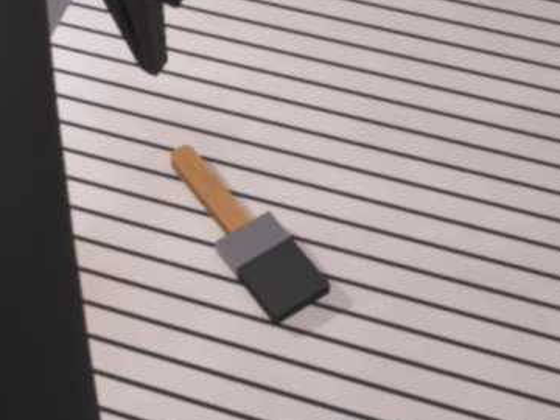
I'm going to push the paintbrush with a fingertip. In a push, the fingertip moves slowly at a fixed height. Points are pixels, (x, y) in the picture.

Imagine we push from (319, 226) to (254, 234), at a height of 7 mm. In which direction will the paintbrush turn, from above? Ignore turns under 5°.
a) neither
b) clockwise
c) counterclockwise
a

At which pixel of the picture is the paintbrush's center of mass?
(248, 238)
